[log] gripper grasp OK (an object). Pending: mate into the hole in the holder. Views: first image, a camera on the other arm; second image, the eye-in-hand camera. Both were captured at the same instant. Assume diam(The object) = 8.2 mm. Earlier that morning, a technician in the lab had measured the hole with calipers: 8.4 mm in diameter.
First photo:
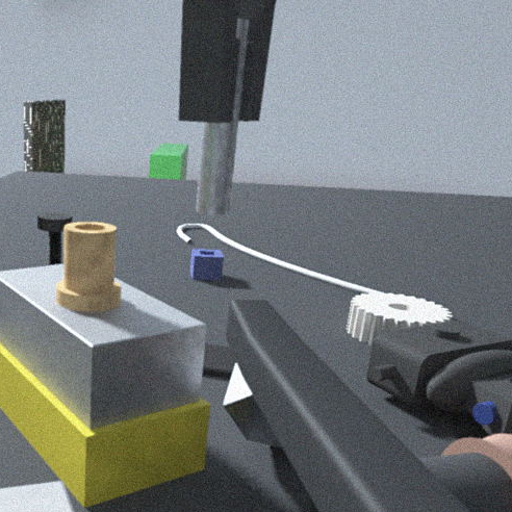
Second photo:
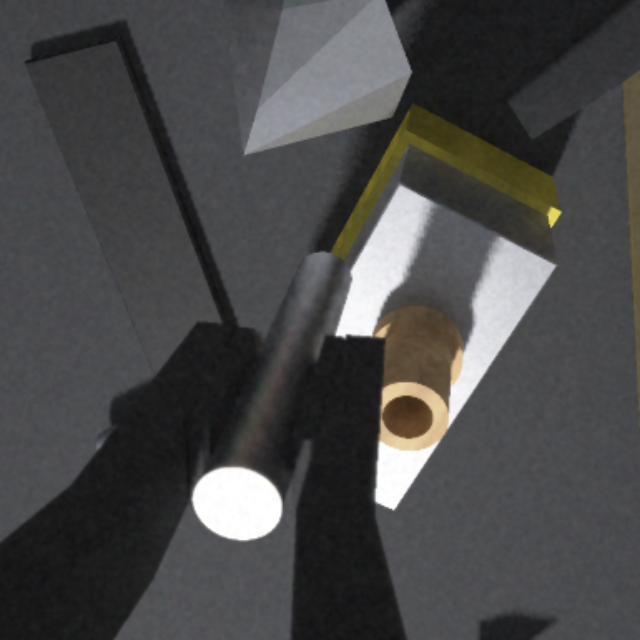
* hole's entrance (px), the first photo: (90, 227)
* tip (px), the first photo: (212, 211)
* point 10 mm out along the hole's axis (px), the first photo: (91, 188)
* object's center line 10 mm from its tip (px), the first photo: (216, 170)
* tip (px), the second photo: (324, 277)
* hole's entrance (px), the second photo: (407, 417)
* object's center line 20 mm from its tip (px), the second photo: (293, 357)
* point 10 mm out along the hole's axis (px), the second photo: (402, 460)
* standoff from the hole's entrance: 6 mm
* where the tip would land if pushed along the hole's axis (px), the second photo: (331, 258)
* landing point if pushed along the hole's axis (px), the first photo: (210, 235)
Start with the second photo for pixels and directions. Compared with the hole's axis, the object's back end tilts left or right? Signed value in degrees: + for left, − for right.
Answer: 0
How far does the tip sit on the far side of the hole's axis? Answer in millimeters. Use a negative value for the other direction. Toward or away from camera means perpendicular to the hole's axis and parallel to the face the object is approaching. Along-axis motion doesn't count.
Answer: -25
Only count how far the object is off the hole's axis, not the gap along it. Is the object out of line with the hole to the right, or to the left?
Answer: left
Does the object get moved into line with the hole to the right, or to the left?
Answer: right
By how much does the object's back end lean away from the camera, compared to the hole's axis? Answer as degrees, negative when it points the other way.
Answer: 0
